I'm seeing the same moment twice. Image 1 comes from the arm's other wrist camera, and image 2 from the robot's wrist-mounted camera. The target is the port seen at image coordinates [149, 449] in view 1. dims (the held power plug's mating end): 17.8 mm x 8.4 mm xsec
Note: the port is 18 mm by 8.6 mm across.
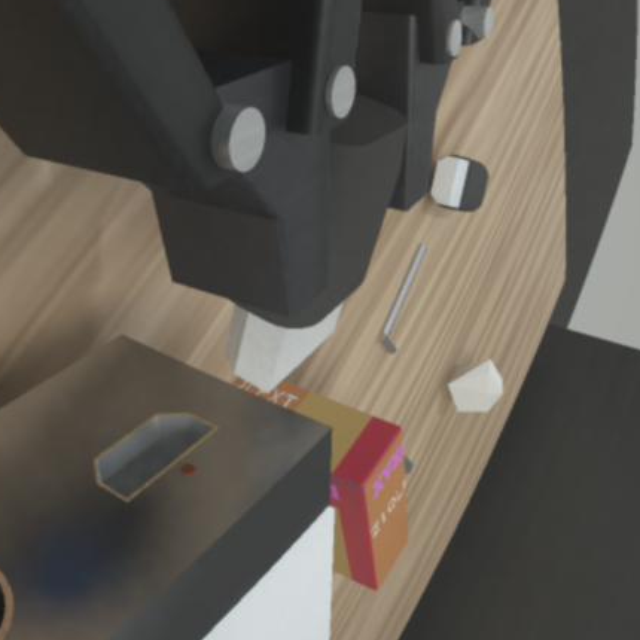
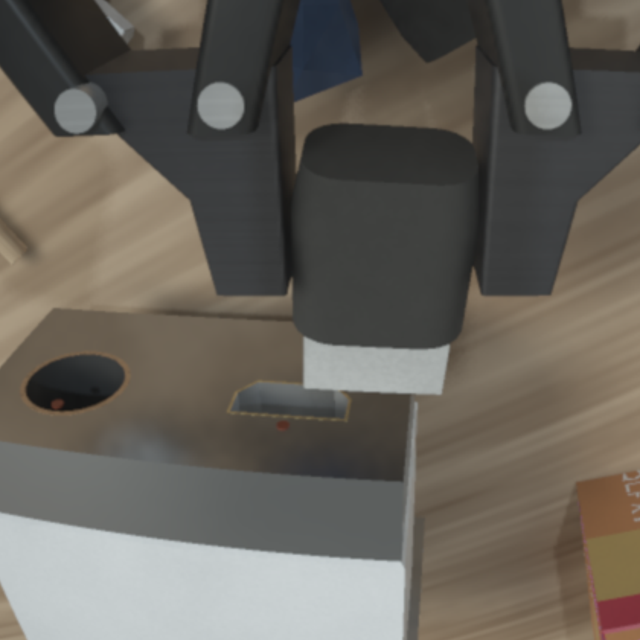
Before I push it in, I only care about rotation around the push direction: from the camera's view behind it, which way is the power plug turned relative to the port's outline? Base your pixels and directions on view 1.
Counterclockwise

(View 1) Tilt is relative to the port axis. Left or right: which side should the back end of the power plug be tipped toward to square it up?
Left

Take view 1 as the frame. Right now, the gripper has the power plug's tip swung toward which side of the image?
Left

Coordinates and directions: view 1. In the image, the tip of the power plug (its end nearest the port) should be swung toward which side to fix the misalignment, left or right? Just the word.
right

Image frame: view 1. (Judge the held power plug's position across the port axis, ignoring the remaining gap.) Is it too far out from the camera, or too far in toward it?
Too far out from the camera, 2.4 mm.

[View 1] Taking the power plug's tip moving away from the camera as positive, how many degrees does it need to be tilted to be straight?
-6°

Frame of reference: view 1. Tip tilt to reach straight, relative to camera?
6° toward the camera.

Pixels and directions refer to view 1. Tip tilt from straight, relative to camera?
6° away from the camera.

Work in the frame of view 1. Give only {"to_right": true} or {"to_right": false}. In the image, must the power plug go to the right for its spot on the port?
{"to_right": false}

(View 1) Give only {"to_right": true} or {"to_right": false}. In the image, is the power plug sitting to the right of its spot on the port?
{"to_right": true}

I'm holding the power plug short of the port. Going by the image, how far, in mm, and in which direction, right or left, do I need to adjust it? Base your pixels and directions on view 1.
18.2 mm, left
